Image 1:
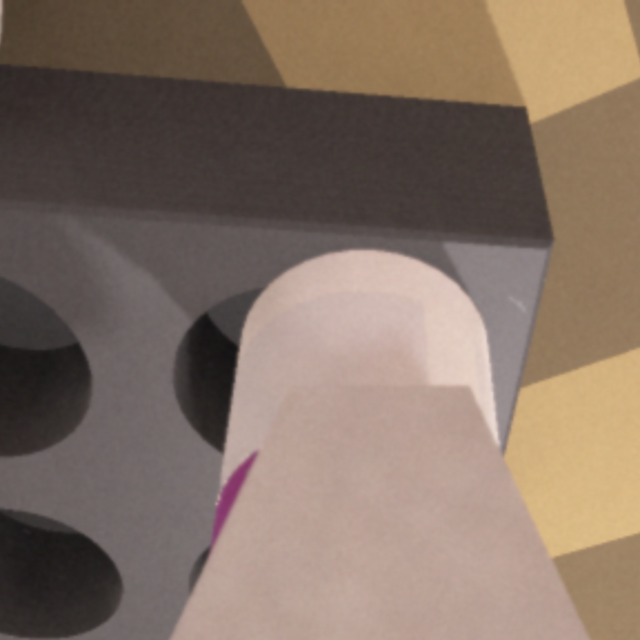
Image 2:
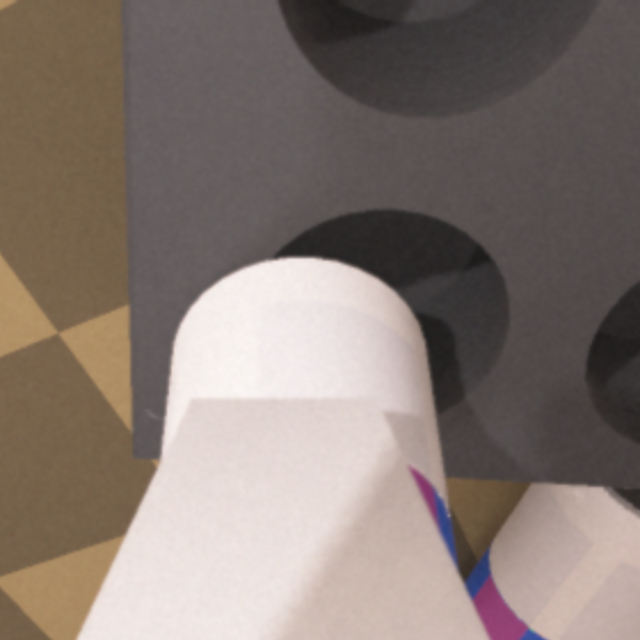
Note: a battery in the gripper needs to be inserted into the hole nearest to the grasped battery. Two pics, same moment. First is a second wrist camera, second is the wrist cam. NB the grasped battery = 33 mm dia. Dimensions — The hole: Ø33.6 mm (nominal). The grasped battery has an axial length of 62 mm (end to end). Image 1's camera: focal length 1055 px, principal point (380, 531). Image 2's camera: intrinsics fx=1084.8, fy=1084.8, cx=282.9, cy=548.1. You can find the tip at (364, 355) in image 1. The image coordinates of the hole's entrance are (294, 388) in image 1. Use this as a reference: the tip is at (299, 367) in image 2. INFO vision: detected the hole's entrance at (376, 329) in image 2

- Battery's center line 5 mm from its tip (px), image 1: (364, 379)
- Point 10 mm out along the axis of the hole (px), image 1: (290, 436)
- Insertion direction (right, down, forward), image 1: [0.00, -0.73, 0.68]
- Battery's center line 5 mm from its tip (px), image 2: (299, 391)
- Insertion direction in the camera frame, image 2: [0.00, -0.73, 0.68]
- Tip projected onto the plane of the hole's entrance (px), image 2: (299, 366)
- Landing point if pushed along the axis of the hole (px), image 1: (364, 355)
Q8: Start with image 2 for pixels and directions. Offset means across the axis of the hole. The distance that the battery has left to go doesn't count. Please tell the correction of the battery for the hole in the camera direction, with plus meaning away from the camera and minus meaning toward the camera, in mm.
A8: -5.0 mm
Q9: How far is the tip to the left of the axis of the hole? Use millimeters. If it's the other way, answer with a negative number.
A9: 10.2
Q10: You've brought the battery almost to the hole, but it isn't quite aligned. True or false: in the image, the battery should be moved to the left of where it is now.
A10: False
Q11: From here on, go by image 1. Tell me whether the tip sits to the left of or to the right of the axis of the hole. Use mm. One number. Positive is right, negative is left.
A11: 9.3
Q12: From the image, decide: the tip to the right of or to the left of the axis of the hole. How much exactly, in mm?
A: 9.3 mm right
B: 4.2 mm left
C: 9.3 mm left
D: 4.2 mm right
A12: A
